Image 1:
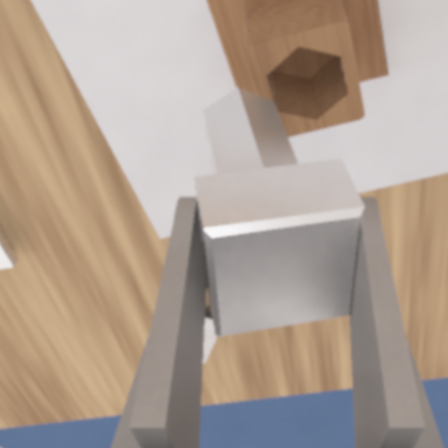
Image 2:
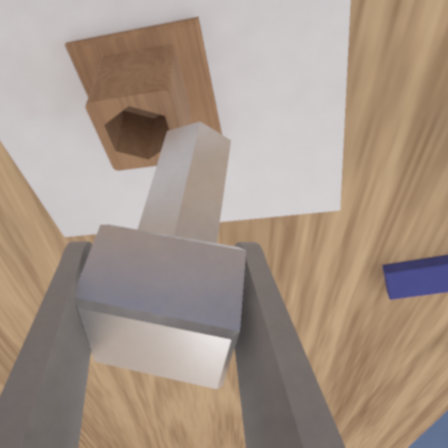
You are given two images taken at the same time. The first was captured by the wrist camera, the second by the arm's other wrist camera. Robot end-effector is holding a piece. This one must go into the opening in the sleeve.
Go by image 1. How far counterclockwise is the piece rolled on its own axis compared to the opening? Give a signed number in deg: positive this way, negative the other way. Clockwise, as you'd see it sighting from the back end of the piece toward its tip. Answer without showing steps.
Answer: -14.1
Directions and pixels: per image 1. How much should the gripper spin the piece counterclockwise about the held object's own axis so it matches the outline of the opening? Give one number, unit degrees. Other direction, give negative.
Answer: 14.1
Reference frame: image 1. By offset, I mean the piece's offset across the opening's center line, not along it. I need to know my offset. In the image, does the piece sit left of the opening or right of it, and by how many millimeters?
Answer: Left of it, 15.5 mm
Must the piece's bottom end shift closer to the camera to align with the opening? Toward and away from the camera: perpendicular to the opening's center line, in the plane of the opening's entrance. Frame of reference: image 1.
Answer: yes
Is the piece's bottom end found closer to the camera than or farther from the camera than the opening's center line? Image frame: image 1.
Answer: farther
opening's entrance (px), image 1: (308, 84)
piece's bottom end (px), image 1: (239, 124)
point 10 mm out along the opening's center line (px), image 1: (312, 110)
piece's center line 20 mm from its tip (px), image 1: (256, 179)
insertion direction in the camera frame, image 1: [-0.06, -0.70, 0.71]
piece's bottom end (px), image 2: (197, 148)
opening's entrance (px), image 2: (139, 134)
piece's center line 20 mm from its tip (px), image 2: (183, 216)
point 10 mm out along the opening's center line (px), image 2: (134, 161)
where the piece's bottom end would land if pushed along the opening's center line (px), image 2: (198, 126)
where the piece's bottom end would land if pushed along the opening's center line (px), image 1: (238, 102)
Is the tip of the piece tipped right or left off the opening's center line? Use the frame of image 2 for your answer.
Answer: right
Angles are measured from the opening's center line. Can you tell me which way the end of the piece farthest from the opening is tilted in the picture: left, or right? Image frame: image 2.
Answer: Left
